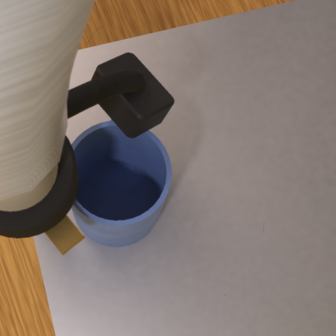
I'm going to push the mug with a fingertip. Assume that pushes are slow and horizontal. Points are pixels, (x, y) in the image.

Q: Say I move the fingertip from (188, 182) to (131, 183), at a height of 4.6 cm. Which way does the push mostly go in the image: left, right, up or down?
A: left

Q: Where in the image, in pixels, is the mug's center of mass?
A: (117, 182)

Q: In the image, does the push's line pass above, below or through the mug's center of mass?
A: Through it

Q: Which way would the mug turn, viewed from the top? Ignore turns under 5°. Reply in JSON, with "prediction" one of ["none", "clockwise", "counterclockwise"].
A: {"prediction": "none"}
